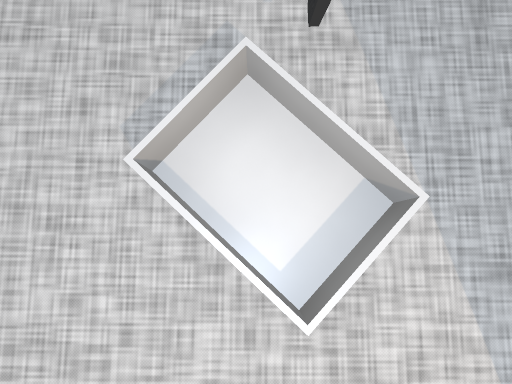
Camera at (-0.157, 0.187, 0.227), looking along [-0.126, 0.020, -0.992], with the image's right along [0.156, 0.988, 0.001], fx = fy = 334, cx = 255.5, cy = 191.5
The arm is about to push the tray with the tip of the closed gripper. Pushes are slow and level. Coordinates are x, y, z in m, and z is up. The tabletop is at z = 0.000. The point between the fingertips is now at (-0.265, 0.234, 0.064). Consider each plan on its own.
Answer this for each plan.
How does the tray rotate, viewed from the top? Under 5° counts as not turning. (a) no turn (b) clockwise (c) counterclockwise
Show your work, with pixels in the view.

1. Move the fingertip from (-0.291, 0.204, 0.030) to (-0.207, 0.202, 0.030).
Center of mass: (272, 184)
Path: (248, 20) to (267, 147)
Looking along the push, its line passes 0.001 m right of the center of mass.
The fingertip meets that side 51° from head-on, so it slides along it, and the force ends up right of the center of mass.
That turns it counterclockwise.
Answer: c

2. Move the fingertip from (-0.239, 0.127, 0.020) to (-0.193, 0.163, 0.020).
Center of mass: (272, 184)
Path: (142, 122) to (208, 183)
Looking along the push, its line passes 0.028 m right of the center of mass.
Pushing on the right turns it counterclockwise.
Answer: c
